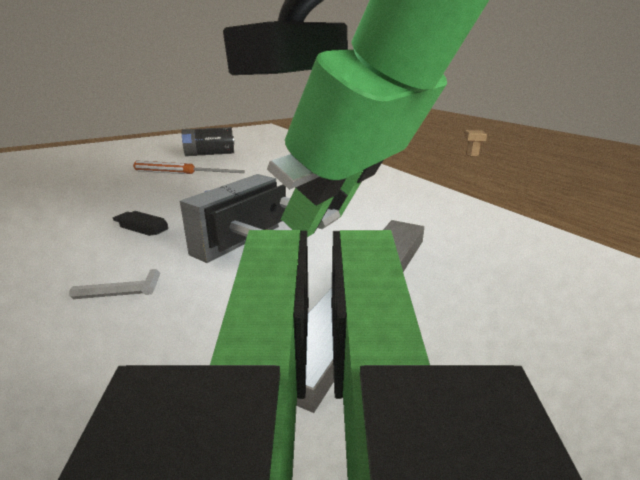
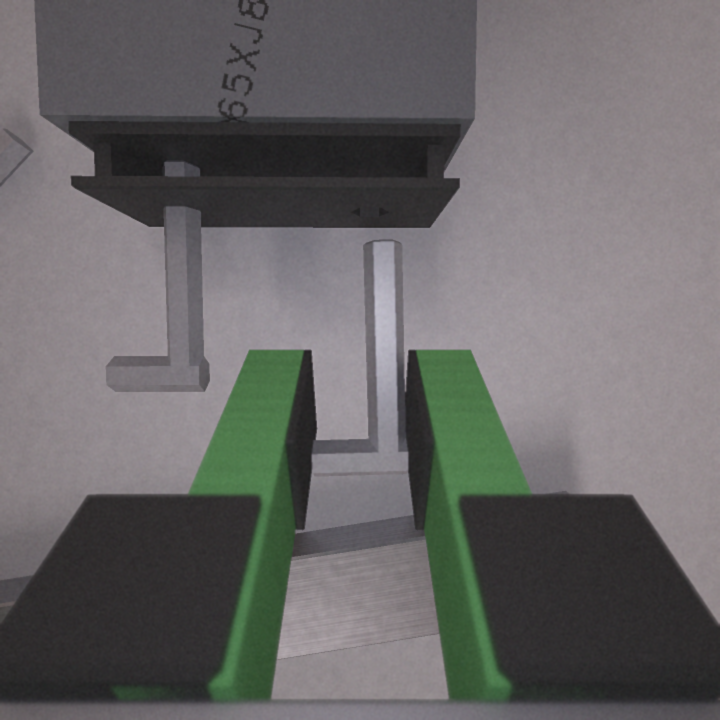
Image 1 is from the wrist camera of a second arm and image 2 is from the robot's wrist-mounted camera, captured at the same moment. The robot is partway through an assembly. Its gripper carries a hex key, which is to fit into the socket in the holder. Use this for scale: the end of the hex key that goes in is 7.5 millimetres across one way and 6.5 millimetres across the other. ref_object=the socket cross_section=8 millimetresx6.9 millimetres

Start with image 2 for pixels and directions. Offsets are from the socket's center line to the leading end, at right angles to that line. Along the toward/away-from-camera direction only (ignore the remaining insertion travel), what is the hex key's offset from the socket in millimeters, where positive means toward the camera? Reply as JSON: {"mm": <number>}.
{"mm": 5.9}
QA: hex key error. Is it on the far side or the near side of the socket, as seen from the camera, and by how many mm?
Near side, 5.9 mm
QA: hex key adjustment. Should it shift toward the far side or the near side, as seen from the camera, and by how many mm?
Far side, 5.9 mm
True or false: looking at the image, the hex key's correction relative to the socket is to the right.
False
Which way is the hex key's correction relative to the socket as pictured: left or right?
Left
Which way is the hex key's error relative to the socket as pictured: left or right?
Right
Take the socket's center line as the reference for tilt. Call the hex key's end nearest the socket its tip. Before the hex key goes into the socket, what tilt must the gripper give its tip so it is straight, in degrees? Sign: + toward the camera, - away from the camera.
-1.6°
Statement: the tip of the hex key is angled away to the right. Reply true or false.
false
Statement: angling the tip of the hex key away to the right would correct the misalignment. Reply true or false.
true
